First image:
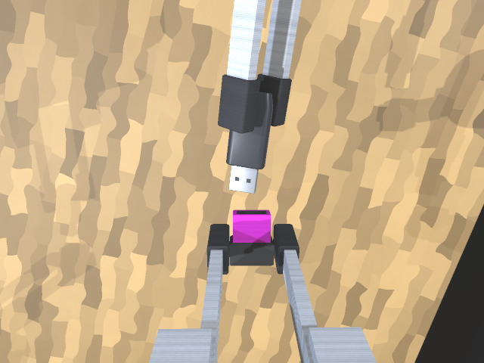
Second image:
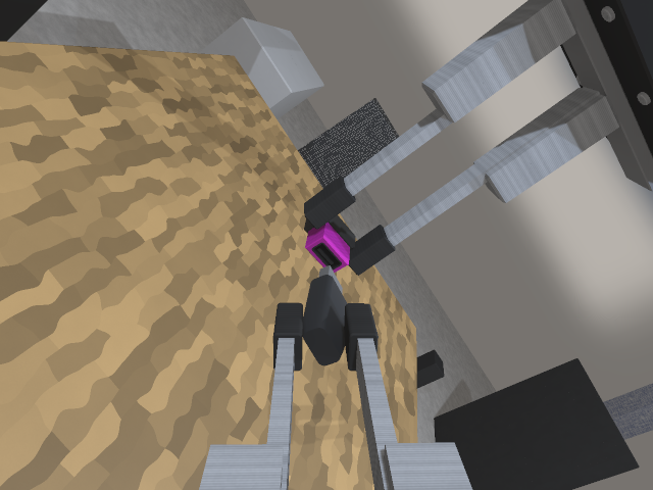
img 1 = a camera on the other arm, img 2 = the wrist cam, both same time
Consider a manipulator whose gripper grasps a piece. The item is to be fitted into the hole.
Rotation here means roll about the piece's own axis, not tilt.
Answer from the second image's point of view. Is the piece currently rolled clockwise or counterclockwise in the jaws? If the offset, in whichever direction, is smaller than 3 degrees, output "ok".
counterclockwise
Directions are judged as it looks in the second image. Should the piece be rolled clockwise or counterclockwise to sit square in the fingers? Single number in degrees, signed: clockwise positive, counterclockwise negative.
+28
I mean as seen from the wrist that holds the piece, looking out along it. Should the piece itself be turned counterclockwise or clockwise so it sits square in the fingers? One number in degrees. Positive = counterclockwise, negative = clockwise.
-28
